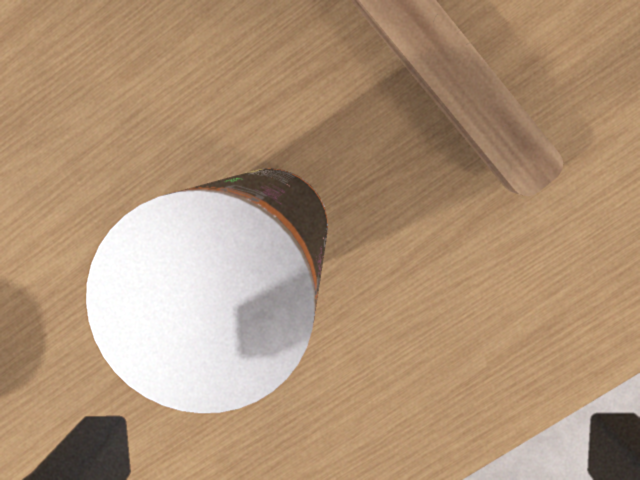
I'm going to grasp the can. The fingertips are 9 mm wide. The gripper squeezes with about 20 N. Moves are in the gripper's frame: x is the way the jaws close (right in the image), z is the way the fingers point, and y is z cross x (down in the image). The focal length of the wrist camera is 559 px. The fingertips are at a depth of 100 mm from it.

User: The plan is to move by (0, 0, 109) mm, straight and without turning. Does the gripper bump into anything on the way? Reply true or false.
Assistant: true

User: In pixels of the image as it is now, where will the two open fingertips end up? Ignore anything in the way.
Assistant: (238, 291) and (458, 288)

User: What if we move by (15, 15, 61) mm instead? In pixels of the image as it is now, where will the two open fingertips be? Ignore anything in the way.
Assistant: (259, 381) and (543, 378)

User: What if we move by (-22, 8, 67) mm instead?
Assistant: (142, 353) and (412, 350)

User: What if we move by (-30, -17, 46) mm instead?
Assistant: (74, 291) and (391, 286)

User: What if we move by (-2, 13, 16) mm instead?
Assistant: (153, 459) and (539, 458)

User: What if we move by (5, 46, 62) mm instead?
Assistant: (235, 477) and (507, 477)

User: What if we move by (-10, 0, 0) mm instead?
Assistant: (74, 445) and (528, 443)
